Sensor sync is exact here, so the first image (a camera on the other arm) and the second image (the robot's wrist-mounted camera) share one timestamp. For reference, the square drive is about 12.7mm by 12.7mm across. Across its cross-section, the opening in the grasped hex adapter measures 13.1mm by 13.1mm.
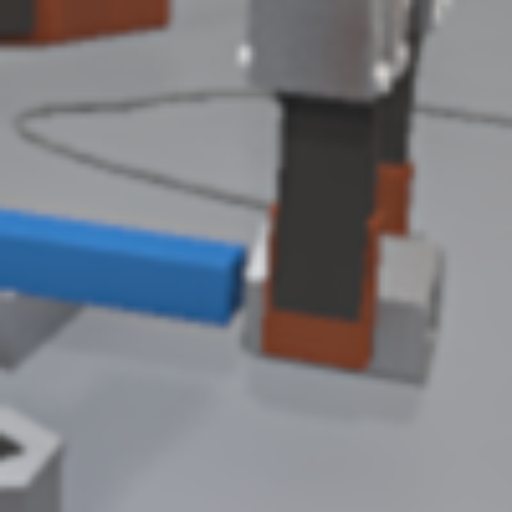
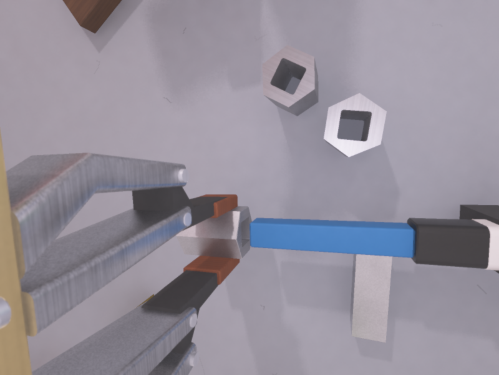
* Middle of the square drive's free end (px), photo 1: [239, 286]
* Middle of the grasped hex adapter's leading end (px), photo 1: [260, 289]
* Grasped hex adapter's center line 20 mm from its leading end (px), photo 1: [364, 305]
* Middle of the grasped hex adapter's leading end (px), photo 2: [245, 231]
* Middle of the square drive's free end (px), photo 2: [252, 231]
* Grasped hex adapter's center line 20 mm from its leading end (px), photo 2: [210, 229]
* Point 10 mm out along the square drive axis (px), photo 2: [234, 231]
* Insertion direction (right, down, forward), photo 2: [0.96, 0.00, -0.29]
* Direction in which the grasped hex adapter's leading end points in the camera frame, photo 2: [0.96, 0.00, -0.29]
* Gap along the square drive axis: 4.0 mm
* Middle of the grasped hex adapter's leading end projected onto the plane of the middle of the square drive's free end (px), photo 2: [252, 232]
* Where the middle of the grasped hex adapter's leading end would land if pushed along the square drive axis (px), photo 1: [239, 286]
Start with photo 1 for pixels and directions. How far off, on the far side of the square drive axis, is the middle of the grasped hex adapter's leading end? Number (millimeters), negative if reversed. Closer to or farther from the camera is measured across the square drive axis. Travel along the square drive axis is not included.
0.1
